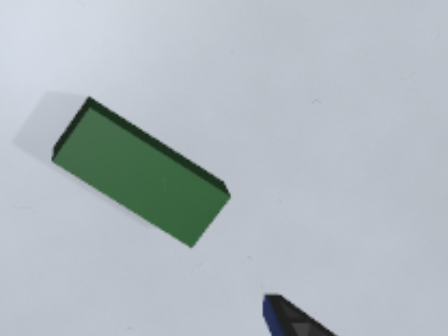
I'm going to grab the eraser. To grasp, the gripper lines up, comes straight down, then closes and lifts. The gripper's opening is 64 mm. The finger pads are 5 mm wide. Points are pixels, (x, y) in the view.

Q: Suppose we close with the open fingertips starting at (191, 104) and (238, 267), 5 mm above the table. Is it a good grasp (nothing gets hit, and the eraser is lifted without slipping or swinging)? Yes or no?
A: No
